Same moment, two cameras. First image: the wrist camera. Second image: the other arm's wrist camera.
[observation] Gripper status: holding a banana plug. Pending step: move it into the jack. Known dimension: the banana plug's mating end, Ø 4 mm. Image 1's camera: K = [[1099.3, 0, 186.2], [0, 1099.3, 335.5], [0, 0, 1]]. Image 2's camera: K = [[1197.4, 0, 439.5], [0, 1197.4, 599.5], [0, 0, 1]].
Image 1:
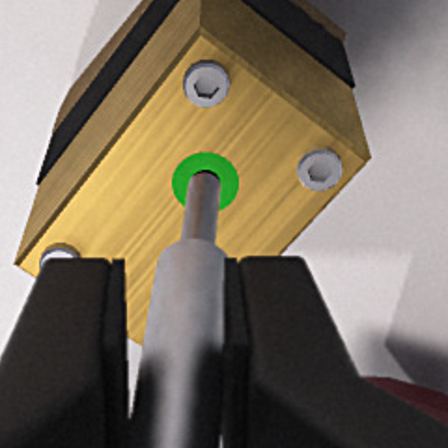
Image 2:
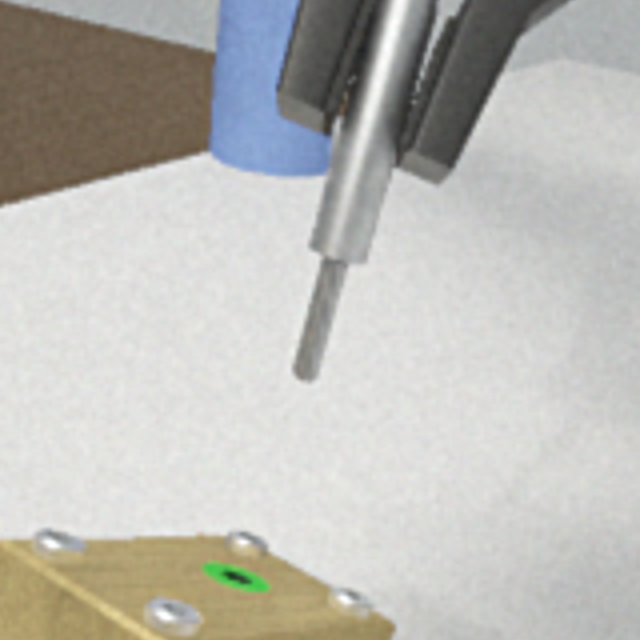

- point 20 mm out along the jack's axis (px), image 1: (203, 247)
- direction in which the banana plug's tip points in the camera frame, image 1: [0.08, -0.63, 0.78]
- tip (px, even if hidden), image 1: (204, 184)
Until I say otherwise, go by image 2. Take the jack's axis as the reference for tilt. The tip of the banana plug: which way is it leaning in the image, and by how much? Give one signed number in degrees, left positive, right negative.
-3°
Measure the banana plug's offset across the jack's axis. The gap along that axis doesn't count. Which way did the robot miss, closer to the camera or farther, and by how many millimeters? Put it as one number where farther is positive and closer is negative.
+13 mm
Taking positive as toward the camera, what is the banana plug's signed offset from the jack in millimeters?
-13 mm
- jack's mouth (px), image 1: (205, 183)
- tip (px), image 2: (302, 379)
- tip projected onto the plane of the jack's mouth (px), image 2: (244, 554)
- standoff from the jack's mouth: 28 mm
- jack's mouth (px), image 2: (236, 577)
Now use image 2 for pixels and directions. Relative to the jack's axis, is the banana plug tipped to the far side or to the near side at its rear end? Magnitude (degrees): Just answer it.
6 degrees to the near side
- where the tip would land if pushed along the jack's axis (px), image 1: (207, 101)
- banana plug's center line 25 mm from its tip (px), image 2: (350, 205)
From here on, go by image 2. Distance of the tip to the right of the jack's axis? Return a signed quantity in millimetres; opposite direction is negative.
0
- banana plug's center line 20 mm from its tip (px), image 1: (193, 282)
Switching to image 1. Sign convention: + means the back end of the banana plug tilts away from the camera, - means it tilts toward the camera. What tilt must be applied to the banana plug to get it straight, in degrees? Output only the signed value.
-6
